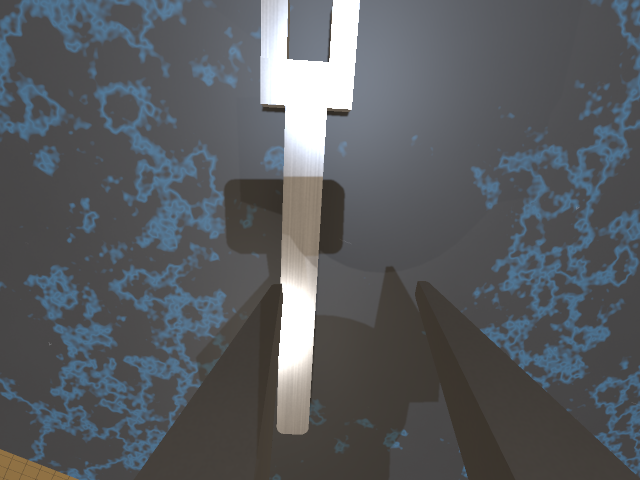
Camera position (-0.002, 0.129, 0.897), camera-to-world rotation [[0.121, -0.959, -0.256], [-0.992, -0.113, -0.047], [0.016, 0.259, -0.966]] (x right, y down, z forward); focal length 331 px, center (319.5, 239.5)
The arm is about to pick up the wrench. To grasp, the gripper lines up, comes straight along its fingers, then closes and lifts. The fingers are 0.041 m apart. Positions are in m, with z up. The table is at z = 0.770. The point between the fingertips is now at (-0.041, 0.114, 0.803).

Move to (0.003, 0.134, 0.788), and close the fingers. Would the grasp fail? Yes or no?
Yes
